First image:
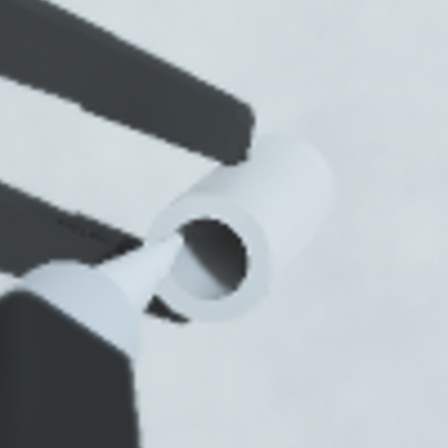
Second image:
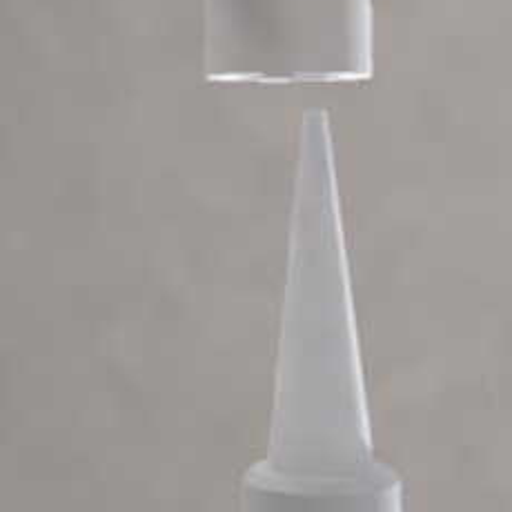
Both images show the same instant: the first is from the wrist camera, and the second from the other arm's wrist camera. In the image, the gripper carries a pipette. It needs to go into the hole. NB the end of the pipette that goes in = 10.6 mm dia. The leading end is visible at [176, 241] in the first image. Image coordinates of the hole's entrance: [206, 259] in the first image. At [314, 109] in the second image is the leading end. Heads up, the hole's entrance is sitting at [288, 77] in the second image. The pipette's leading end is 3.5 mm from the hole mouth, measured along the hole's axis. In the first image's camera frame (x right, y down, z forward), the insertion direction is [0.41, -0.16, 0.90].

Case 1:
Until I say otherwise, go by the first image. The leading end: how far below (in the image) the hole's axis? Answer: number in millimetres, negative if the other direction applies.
-3.0
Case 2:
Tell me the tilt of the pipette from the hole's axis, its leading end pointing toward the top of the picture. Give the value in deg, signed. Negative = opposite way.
0
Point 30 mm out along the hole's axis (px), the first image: [129, 333]
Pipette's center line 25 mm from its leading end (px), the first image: [108, 300]
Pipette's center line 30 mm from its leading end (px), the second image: [319, 413]
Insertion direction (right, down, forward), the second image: [-0.01, -0.99, 0.13]
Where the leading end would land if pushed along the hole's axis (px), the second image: [314, 75]
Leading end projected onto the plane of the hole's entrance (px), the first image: [184, 234]
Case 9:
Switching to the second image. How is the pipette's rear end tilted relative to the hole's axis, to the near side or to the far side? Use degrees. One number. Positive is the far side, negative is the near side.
0
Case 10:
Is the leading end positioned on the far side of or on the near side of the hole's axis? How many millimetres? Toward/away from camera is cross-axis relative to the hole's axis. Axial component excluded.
Near side, 3.4 mm
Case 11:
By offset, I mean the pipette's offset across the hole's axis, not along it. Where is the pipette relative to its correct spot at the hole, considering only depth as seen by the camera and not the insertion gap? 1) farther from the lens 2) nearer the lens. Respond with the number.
2
